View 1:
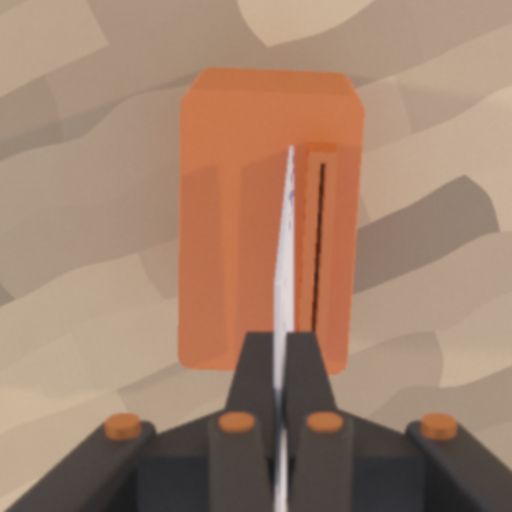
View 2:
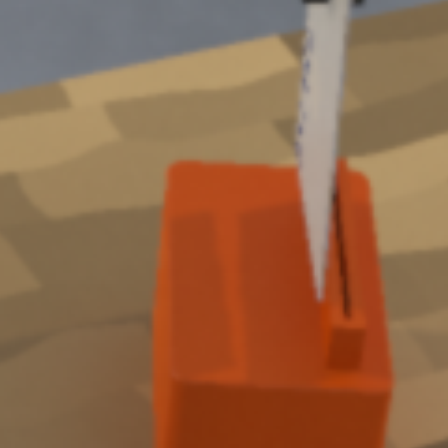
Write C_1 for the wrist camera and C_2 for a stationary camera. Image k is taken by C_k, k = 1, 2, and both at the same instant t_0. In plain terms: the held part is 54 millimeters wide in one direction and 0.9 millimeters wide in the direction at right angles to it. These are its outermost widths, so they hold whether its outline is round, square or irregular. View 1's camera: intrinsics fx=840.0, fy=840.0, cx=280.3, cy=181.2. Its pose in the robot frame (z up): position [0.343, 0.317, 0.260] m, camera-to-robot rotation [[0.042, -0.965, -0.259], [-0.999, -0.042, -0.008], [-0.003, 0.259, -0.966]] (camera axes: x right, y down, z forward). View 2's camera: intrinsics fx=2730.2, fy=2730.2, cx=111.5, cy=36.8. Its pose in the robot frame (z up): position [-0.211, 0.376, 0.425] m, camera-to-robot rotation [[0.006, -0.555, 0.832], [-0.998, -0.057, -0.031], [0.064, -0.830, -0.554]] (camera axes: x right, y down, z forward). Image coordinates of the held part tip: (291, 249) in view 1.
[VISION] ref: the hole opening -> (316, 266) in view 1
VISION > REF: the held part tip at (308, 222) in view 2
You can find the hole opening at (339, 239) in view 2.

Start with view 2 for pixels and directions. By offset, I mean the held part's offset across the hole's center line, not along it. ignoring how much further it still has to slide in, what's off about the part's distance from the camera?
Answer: it's too far

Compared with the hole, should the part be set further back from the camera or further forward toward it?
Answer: Further forward

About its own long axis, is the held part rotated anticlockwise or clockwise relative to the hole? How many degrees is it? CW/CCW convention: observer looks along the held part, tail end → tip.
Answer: Anticlockwise, 2.4°

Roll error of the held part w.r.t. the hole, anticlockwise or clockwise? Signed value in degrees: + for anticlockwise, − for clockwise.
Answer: 2.4

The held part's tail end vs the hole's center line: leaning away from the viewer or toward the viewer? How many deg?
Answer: Toward, 1.3°

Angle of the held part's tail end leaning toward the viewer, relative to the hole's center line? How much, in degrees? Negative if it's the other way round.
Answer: 1.3

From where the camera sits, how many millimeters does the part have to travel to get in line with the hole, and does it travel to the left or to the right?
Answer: 7.4 mm, to the right

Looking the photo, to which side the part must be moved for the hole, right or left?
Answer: Right
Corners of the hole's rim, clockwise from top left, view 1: (320, 168), (324, 168), (313, 359), (309, 358)
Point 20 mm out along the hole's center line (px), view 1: (320, 297)
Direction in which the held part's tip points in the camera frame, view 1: [0.04, -0.28, 0.96]
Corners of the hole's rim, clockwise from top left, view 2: (330, 169), (335, 169), (350, 315), (344, 315)
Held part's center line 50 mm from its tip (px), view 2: (325, 37)
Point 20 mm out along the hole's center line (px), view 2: (350, 166)
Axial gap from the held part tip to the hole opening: 0.6 mm
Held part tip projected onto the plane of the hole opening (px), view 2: (308, 225)
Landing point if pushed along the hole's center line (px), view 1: (291, 248)

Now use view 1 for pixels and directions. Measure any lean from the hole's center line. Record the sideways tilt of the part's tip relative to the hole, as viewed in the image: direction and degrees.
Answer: Right, 2.0°

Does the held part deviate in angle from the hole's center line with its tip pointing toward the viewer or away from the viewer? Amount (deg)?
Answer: Toward, 0.8°

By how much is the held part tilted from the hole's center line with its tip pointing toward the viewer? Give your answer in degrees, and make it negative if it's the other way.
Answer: 0.8
